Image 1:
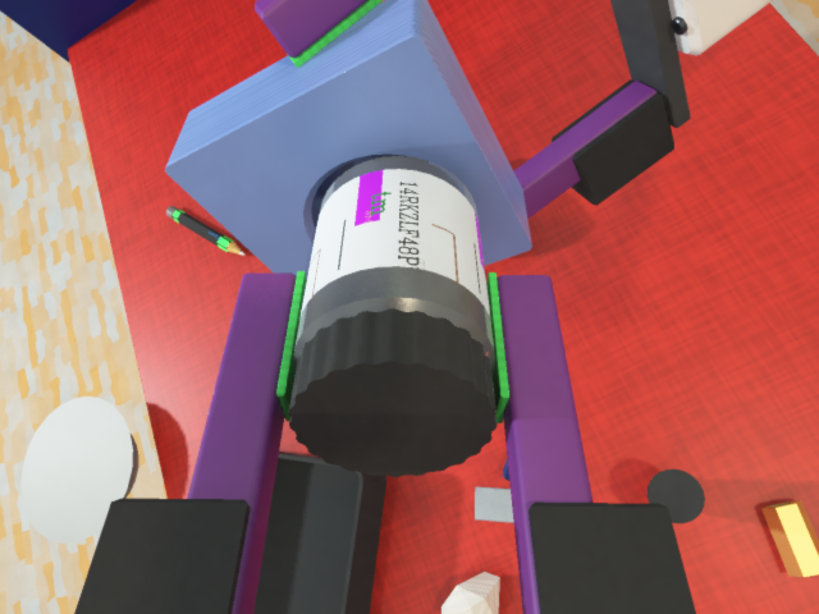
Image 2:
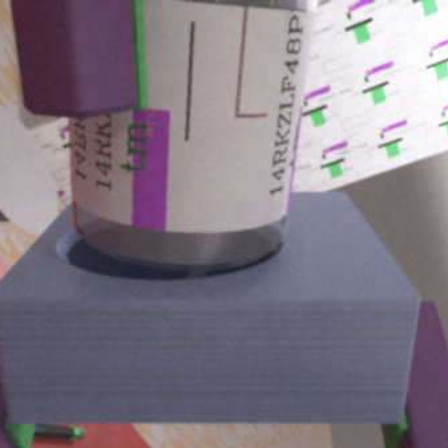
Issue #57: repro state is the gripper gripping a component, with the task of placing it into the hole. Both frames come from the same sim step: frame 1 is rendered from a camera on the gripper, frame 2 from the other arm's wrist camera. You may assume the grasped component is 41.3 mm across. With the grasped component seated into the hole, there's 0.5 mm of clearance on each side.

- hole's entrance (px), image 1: (389, 224)
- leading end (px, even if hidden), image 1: (398, 220)
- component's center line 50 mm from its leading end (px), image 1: (394, 371)
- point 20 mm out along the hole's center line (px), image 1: (386, 279)
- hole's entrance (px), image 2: (171, 238)
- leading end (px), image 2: (180, 232)
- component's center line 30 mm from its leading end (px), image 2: (188, 70)
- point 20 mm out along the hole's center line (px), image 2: (167, 139)
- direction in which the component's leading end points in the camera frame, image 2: [-0.08, 0.88, 0.47]
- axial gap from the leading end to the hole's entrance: 2.8 mm
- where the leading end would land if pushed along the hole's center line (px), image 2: (180, 245)
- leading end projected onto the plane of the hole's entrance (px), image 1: (399, 213)
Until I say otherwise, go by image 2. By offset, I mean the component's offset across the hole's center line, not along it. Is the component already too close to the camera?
Yes
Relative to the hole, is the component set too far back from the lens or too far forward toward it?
Too far forward toward the lens, 4.6 mm.
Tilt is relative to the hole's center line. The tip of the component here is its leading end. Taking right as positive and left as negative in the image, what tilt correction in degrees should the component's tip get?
4°
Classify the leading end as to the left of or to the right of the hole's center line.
right
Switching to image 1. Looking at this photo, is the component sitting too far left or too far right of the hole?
It's sitting too far right.
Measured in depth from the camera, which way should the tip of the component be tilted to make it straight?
Toward the camera
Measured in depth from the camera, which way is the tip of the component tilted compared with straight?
Away from the camera
